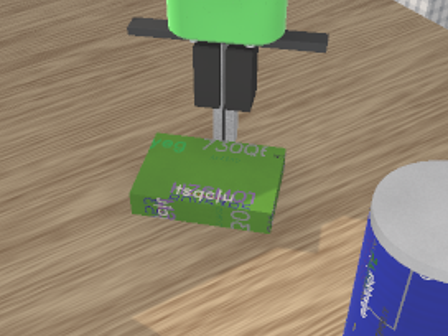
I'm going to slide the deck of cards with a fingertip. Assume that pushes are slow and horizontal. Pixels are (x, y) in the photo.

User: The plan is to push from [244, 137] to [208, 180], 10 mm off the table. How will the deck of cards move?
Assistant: It slides along with almost no turn.
